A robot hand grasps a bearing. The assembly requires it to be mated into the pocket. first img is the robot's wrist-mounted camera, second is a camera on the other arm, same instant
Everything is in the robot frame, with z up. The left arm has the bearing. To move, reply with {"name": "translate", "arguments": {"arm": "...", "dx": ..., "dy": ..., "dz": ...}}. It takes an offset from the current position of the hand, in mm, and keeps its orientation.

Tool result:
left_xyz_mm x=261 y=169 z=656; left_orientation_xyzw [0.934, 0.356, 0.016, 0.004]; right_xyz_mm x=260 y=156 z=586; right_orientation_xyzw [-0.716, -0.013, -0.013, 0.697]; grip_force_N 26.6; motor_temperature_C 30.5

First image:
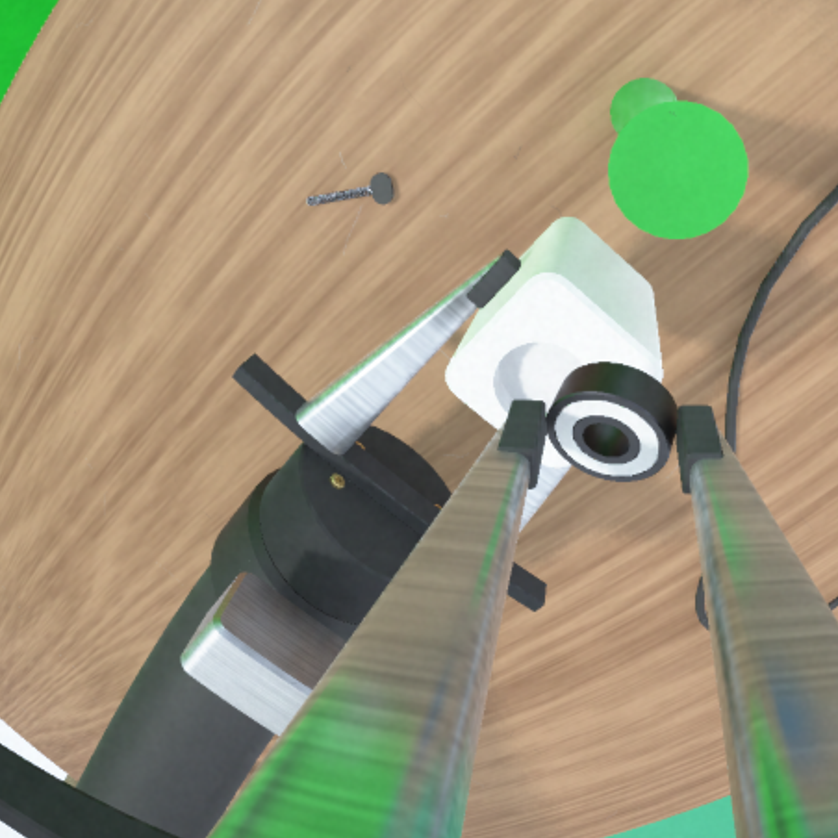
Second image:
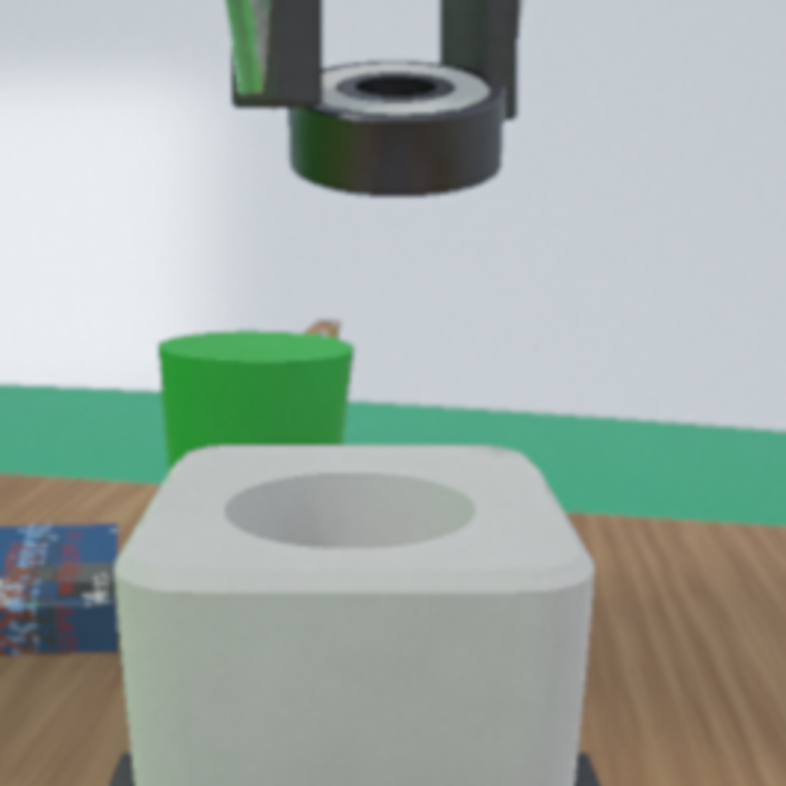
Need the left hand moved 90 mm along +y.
{"name": "translate", "arguments": {"arm": "left", "dx": 0, "dy": 90, "dz": 0}}
